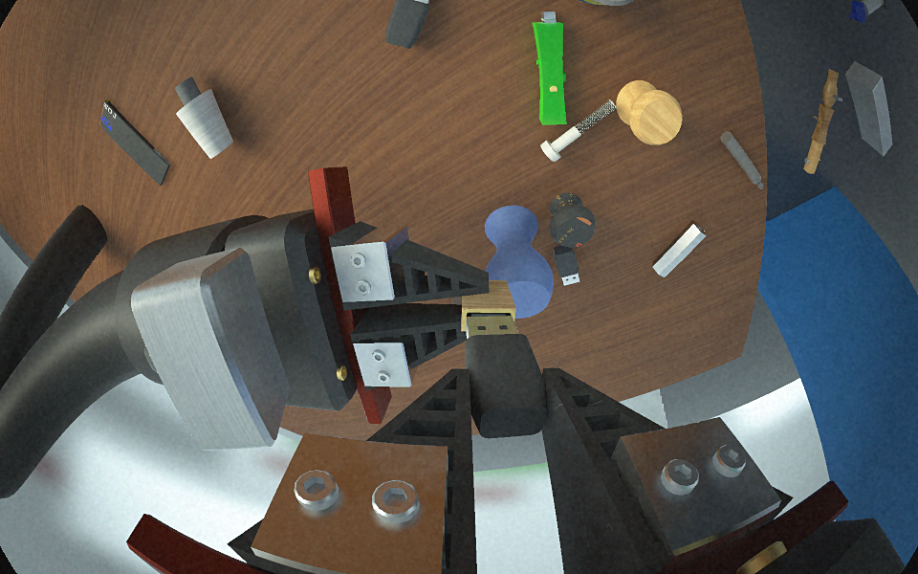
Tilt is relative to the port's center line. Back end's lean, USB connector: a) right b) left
a

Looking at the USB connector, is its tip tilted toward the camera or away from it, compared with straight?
toward

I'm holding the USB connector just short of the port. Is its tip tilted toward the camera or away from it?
Toward the camera.

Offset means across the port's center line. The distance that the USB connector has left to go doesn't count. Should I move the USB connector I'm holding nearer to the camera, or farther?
I should move it farther.

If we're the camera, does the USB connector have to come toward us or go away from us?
away from us

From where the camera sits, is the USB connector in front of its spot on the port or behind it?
in front
